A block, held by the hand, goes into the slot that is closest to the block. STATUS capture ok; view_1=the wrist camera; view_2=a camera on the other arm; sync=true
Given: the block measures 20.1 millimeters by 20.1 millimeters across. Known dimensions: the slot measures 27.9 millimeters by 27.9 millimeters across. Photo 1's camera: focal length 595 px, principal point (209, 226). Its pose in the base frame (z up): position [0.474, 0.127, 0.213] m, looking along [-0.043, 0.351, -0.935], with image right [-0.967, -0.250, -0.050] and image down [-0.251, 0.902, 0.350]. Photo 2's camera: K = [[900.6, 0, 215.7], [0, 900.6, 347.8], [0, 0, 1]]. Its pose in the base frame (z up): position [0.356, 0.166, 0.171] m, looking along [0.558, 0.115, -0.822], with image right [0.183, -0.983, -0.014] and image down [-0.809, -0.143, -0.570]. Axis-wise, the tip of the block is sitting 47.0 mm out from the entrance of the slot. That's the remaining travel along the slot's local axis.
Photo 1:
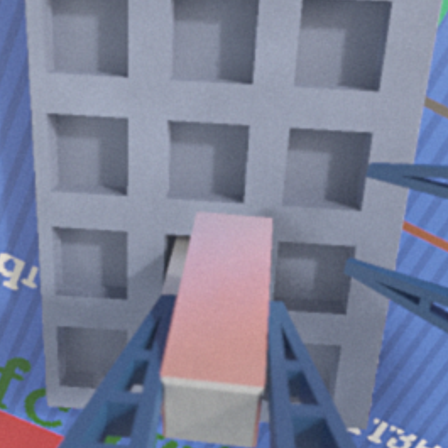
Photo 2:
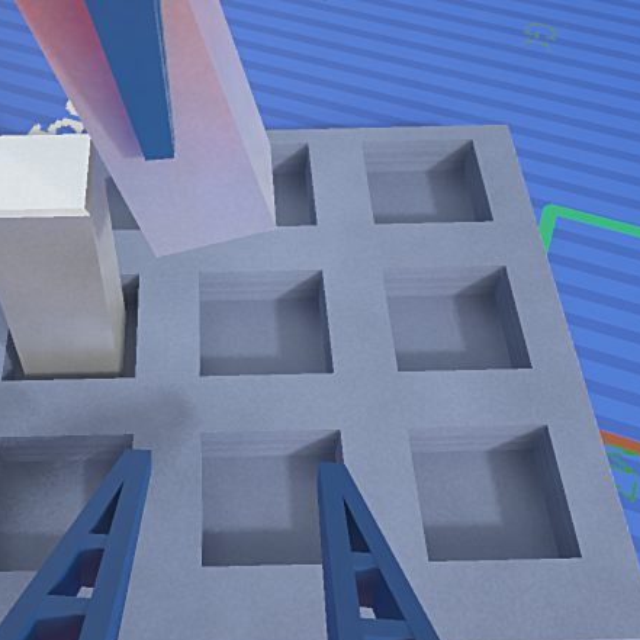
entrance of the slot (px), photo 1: (206, 162)
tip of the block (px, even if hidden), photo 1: (232, 242)
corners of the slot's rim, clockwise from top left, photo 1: (167, 120), (250, 125), (244, 203), (165, 198)
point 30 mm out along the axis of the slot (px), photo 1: (201, 188)
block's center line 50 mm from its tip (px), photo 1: (213, 392)
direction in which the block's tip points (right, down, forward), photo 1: [0.11, -0.61, 0.79]
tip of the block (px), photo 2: (216, 203)
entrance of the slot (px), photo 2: (263, 320)
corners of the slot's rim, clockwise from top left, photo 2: (198, 272), (322, 269), (334, 373), (199, 376)
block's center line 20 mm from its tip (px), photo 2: (174, 110)
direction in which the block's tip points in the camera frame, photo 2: [0.31, 0.58, 0.75]
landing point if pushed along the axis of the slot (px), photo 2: (219, 361)
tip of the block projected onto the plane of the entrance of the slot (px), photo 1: (234, 191)
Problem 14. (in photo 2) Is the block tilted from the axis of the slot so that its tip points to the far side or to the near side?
near side
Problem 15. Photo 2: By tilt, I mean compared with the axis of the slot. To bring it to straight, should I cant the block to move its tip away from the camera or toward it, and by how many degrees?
Tip away from the camera, 2°
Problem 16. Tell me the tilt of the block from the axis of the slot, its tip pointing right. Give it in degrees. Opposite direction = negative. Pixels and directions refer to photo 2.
17
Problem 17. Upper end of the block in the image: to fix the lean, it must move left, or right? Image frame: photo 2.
right
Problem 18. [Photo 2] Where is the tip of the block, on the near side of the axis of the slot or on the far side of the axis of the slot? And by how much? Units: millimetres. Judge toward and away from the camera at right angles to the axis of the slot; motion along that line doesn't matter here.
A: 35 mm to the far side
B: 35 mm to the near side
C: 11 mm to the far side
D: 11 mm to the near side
D
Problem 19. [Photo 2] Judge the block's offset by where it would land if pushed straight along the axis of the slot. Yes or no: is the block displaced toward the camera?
Yes
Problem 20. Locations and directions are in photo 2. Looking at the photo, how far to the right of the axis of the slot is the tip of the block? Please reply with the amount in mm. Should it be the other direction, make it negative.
-9
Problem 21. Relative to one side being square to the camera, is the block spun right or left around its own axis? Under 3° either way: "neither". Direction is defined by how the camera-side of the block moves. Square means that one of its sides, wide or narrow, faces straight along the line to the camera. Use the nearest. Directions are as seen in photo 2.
left
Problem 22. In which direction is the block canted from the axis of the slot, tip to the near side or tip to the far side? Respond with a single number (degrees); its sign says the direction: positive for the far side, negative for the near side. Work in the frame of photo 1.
-17
